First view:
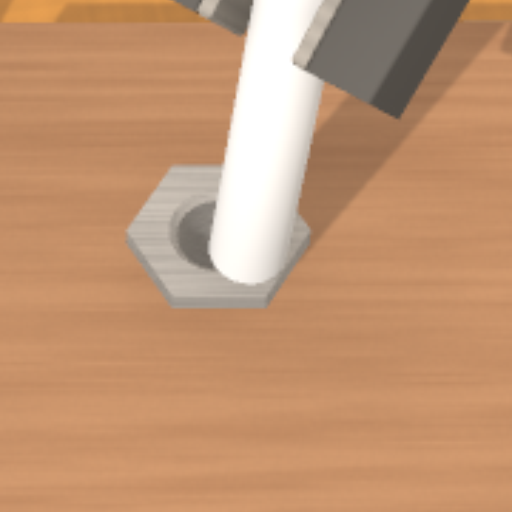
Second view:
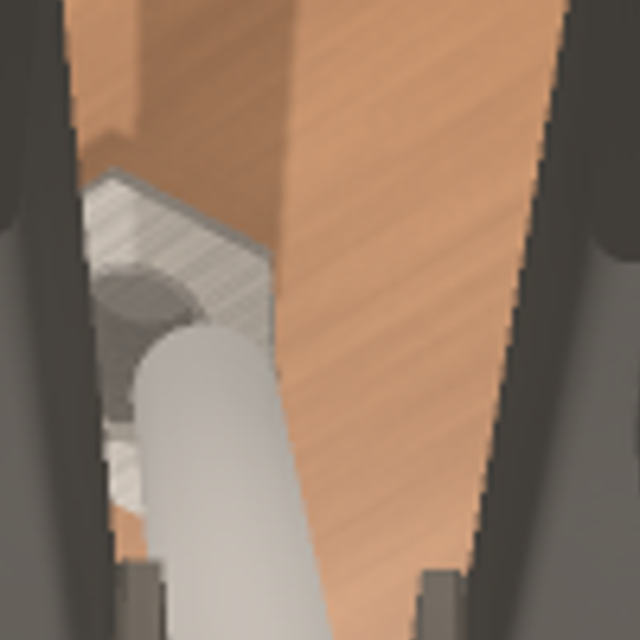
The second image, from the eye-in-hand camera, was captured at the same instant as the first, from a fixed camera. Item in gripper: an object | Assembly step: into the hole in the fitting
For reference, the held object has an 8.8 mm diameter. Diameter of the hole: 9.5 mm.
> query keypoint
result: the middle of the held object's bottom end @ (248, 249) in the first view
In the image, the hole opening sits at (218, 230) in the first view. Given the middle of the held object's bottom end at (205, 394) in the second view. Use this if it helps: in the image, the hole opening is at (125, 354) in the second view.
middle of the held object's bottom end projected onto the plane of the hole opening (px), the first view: (247, 259)
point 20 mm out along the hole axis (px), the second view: (99, 487)
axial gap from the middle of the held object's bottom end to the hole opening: 2.0 mm

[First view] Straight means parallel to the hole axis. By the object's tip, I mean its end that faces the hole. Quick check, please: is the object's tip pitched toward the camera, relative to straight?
No

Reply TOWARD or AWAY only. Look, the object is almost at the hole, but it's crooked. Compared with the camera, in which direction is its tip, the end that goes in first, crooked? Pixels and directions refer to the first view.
AWAY
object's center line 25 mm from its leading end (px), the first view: (271, 132)
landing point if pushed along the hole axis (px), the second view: (206, 382)

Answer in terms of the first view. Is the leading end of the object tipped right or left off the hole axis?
left

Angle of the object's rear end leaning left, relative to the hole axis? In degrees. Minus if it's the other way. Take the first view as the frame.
-4.6
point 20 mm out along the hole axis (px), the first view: (221, 126)
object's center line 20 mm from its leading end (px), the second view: (227, 539)
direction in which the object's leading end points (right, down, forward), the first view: [-0.11, 0.58, 0.81]

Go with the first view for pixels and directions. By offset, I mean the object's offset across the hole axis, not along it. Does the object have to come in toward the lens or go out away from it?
out

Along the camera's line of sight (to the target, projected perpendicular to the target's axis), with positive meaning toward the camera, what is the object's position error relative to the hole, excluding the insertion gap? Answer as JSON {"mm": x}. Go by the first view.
{"mm": 4.0}
